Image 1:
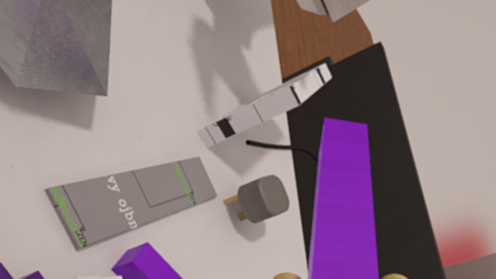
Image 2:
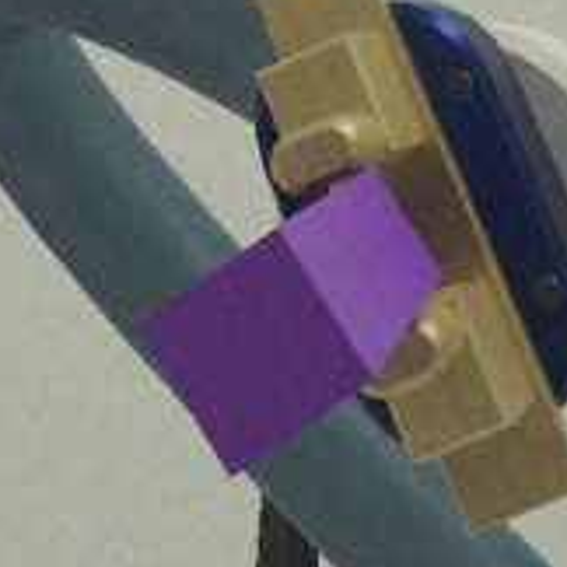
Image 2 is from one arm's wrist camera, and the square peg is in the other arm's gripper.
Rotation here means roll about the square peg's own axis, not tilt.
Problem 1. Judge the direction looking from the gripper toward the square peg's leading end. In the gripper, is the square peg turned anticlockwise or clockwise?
clockwise
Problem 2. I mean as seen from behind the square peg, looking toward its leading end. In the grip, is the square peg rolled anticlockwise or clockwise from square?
clockwise
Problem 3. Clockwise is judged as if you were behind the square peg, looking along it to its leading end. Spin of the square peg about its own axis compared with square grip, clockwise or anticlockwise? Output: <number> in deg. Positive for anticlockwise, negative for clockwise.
-10.8
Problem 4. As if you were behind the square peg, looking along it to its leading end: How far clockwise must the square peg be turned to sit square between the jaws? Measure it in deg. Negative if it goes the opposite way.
-10.8
